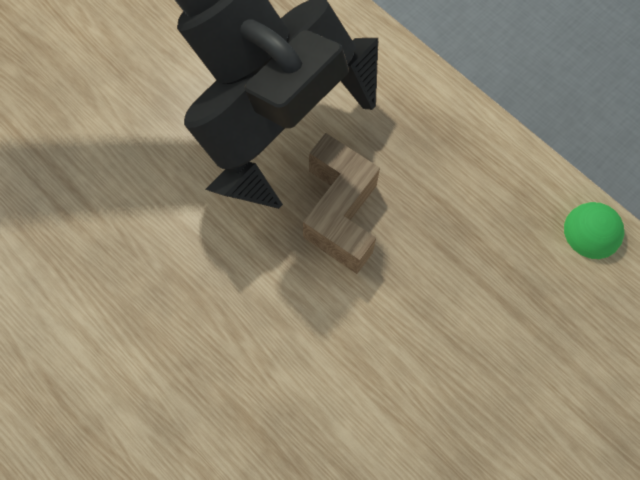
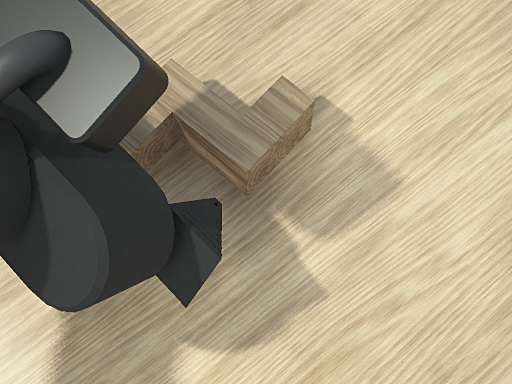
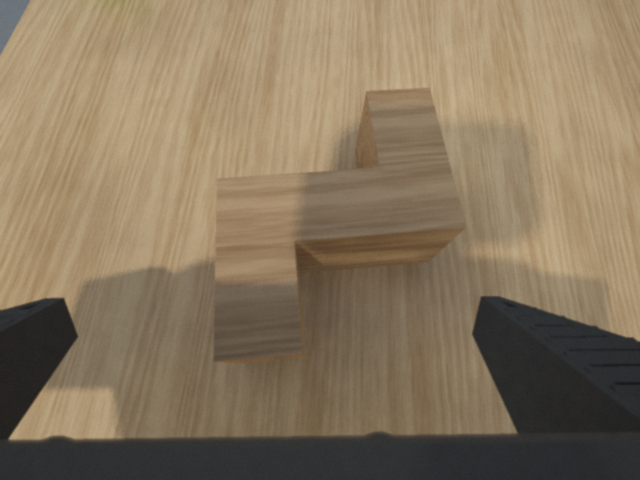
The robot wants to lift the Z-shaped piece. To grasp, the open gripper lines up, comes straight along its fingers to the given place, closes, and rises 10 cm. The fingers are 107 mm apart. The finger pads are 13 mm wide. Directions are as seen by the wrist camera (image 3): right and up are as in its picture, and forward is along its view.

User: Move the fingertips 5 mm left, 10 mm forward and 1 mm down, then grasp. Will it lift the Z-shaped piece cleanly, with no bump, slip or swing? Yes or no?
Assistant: Yes
